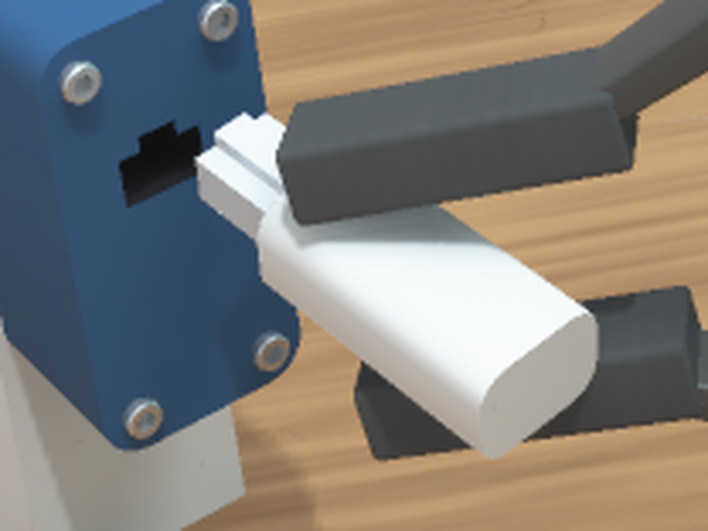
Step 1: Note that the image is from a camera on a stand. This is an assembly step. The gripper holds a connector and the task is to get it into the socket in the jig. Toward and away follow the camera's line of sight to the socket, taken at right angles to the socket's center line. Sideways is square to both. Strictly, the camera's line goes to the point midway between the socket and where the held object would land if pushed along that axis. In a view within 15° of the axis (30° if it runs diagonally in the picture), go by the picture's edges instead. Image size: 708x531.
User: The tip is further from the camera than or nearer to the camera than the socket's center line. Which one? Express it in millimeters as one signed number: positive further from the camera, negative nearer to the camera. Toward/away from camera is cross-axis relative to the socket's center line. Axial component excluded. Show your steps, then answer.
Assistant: Tip at (231, 154), socket at (162, 166)
Gap along the axis ≈ 7.3 mm
Pushed straight in, it lands at (200, 131)
Its miss has a component of 8.8 px further from the camera
Scale that way ≈ 5.89 px/mm
Offset = 8.8 / 5.89 = 1.5 mm
Answer: +1.5
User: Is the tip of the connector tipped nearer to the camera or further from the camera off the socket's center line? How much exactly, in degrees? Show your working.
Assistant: If it were straight, the connector would be seen about 43° from end-on
It's seen about 54° from end-on
Its back end leans 54 - 43 = 11° further from the camera, so its tip points nearer to the camera
Answer: 11° nearer
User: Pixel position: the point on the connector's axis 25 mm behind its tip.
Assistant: (370, 258)
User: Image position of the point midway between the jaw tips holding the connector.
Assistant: (334, 281)
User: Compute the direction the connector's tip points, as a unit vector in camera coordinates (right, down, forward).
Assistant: [-0.60, -0.39, 0.70]
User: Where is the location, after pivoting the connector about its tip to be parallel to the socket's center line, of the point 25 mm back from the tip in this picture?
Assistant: (349, 242)
